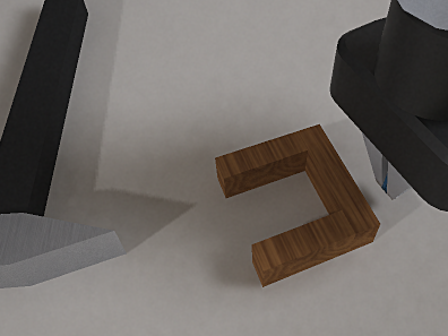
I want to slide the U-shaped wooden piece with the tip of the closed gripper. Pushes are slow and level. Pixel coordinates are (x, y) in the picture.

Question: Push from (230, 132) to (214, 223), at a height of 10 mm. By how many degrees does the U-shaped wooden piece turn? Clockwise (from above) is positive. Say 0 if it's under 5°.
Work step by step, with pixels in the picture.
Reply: In the picture, it goes mostly down.
The center of mass is at (303, 195).
The push's line passes left of the center of mass.
Pushing down, left of the center of mass, turns it counterclockwise.
Answer: -38
